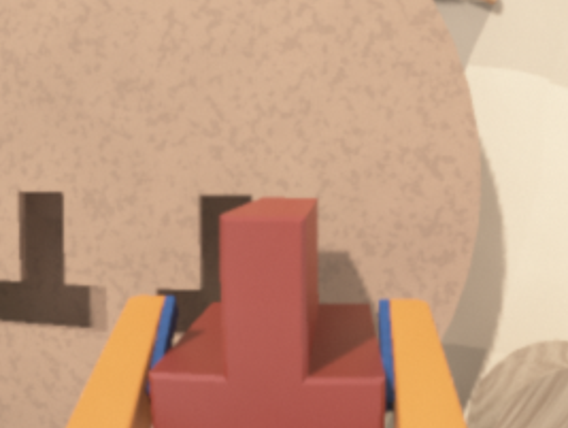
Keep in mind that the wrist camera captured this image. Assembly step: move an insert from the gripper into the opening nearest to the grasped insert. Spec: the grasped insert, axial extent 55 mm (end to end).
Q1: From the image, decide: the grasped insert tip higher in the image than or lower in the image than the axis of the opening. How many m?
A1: 0.0006 m higher
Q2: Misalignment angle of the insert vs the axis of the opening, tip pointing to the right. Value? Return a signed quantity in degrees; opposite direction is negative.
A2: 0
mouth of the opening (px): (226, 267)
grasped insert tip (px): (290, 275)
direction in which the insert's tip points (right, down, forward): [-0.03, 0.03, 1.00]
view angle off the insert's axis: 10°
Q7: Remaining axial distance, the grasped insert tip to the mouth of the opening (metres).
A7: Hard to tell when looking along the axis: roughly 0.0030 to 0.0210 m. A side view would help.
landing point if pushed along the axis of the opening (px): (295, 266)
